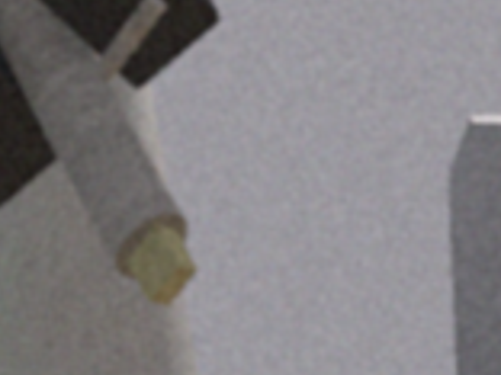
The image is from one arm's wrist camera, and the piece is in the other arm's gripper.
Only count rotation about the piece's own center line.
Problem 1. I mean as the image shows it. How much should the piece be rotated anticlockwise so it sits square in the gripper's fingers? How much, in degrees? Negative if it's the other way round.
-16
